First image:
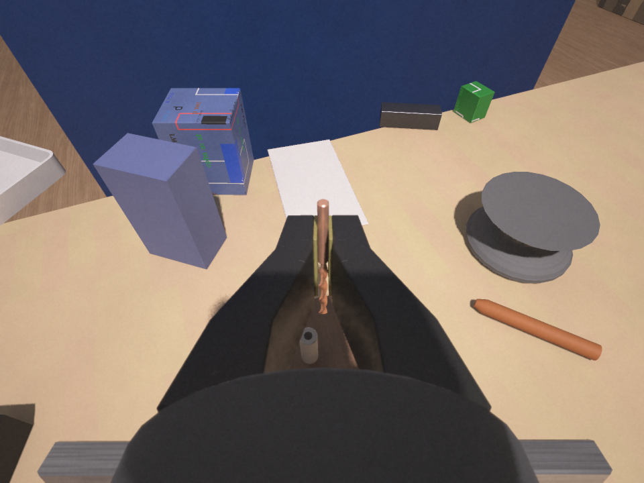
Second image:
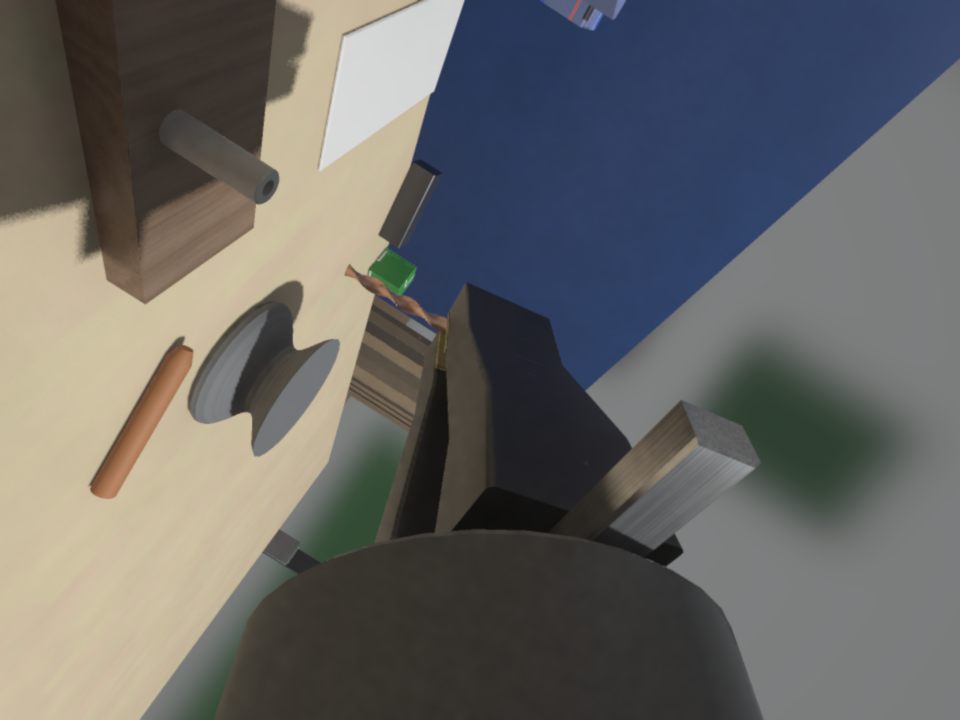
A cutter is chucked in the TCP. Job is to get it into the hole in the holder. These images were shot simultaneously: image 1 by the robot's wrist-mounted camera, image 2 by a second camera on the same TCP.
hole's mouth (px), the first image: (308, 335)
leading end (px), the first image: (322, 312)
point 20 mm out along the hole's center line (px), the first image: (306, 316)
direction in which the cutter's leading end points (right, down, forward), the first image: [0.00, 0.69, 0.72]
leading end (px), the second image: (346, 269)
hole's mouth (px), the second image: (268, 188)
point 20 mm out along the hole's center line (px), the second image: (341, 234)
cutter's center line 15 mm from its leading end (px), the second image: (401, 301)
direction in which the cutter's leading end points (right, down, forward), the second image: [-0.86, -0.50, -0.10]
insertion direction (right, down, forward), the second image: [-0.84, -0.54, -0.02]
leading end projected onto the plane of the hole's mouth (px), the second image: (260, 214)
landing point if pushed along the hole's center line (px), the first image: (323, 336)
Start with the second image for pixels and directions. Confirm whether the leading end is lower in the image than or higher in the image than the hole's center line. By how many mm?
6 mm lower
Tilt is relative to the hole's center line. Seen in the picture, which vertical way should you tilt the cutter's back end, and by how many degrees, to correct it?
Down, 2.5°
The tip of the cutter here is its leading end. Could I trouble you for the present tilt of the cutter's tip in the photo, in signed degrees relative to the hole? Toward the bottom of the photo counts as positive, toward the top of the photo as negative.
+2.5°
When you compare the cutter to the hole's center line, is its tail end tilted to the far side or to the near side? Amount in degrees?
4.5° to the far side
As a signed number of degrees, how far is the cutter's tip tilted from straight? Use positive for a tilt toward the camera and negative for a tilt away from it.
+4.5°
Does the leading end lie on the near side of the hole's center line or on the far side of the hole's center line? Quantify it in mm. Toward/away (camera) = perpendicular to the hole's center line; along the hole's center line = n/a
4 mm to the far side
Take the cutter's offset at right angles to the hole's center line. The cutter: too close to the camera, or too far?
Too far
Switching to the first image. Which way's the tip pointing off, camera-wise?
Toward the camera.
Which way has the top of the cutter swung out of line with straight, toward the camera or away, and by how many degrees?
Away from the camera, 5.1°
